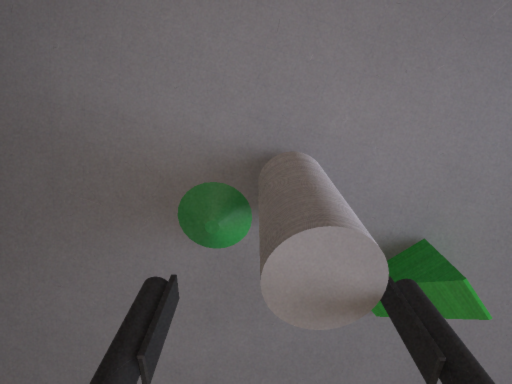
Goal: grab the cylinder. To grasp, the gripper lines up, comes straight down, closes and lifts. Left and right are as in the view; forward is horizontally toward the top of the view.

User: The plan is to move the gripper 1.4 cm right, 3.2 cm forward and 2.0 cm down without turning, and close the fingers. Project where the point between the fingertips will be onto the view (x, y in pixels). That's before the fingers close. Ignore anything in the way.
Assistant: [314, 185]

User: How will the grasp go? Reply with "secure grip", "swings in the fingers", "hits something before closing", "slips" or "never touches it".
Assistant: slips

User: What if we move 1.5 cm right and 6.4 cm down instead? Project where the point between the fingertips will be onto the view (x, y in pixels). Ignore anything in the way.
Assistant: [297, 210]

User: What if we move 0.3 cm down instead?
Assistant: [279, 281]

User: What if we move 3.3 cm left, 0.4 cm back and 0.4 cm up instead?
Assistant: [188, 302]

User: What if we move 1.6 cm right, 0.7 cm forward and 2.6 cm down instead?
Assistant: [313, 233]

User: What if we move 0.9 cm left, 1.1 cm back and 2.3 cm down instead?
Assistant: [255, 271]

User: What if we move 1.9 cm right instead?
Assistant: [331, 286]

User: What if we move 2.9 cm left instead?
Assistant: [201, 287]
